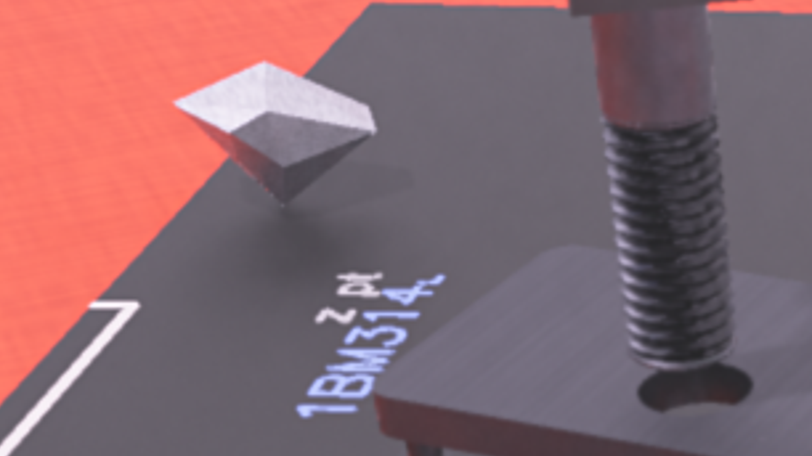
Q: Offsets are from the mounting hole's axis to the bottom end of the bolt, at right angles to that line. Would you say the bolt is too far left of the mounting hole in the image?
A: Yes
